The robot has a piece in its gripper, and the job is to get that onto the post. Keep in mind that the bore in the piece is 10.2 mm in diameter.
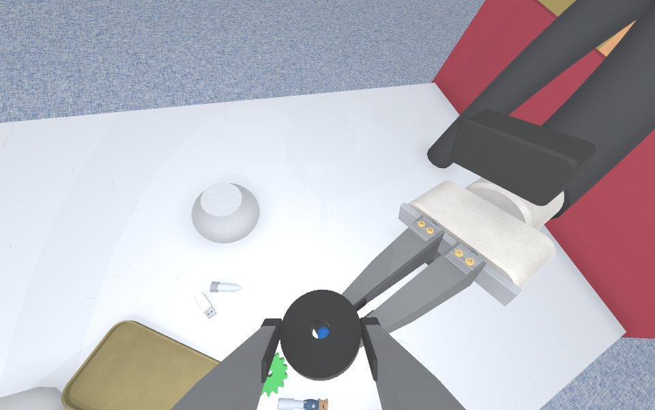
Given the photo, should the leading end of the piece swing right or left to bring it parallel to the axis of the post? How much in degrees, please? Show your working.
Leading end at (321,332)
10 mm back along its center line: (319,326)
If it were straight, that would be at (321,325)
The difference has a component of 1.5 px left
At about 1.86 px/mm, that's 1.5 / 1.86 = 0.8 mm
Its back end leans asin(0.8 / 10) = 5° that way, so its leading end points right
=> left, 5°
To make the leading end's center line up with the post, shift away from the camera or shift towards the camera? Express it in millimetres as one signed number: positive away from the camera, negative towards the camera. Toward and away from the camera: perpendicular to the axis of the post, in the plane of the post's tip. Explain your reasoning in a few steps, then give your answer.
Leading end at (321,332), post at (323,332)
Gap along the axis ≈ 3.2 mm
Pushed straight on, it lands at (321,334)
Its miss has a component of 2.4 px towards the camera
Scale that way ≈ 1.85 px/mm
Offset = 2.4 / 1.85 = 1.3 mm
=> 1.3
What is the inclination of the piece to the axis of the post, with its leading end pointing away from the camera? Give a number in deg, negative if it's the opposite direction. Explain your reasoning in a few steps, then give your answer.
Leading end at (321,332)
10 mm back along its center line: (319,326)
If it were straight, that would be at (321,325)
The difference has a component of 0.8 px towards the camera
At about 1.95 px/mm, that's 0.8 / 1.95 = 0.4 mm
Its back end leans asin(0.4 / 10) = 2° that way, so its leading end points away from the camera
=> 2
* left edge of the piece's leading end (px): (282,335)
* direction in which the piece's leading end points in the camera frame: [0.08, 0.71, 0.70]
